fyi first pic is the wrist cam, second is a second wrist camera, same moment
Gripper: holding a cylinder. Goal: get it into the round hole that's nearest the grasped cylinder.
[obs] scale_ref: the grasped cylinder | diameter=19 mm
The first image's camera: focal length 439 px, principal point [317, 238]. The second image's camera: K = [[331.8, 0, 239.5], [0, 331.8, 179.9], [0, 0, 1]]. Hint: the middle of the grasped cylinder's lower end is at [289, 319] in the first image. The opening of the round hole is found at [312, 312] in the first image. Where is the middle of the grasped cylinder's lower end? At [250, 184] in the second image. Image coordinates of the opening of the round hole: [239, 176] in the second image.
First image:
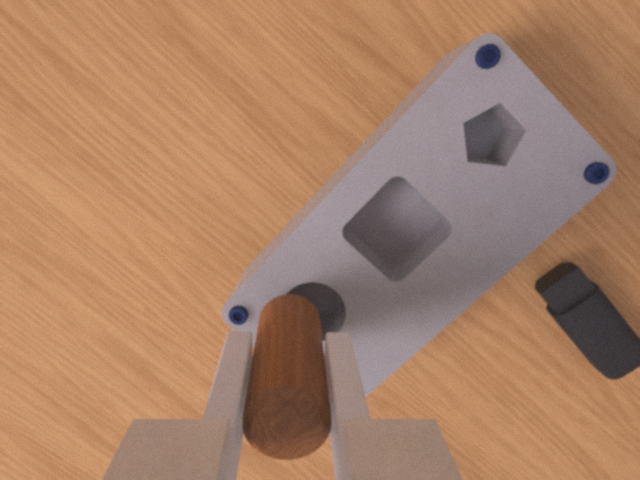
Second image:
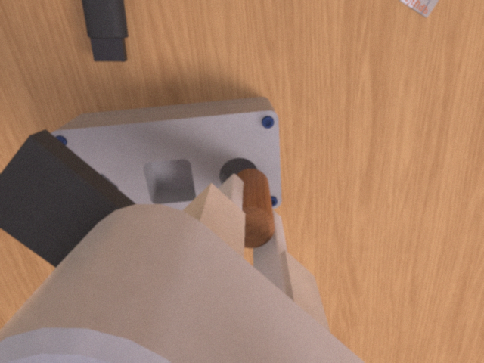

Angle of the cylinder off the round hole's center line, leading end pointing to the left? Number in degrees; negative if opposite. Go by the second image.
-3
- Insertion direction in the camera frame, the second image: [-0.03, -0.43, 0.90]
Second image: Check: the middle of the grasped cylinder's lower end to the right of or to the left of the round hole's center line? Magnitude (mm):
6 mm right
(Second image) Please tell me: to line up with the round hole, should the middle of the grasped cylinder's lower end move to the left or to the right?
Left
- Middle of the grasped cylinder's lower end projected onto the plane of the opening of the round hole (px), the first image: [290, 316]
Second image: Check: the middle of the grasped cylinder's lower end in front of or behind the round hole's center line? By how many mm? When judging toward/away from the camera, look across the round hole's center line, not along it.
5 mm behind
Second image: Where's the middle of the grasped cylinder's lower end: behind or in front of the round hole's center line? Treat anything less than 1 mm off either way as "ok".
Behind
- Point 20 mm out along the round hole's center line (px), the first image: [308, 344]
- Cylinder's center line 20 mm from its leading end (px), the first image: [288, 353]
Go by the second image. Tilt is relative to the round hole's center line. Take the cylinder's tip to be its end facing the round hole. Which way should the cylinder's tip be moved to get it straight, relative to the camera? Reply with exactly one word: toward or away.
toward
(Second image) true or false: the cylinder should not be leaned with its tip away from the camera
true
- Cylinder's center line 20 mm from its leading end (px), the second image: [250, 199]
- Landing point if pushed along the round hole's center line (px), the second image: [250, 182]
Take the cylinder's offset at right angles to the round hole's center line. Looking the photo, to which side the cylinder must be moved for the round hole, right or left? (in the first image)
Right
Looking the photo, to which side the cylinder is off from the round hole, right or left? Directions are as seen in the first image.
Left
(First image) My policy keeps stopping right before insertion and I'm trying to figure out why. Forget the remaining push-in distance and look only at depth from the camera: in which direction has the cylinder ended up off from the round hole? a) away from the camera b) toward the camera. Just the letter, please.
a
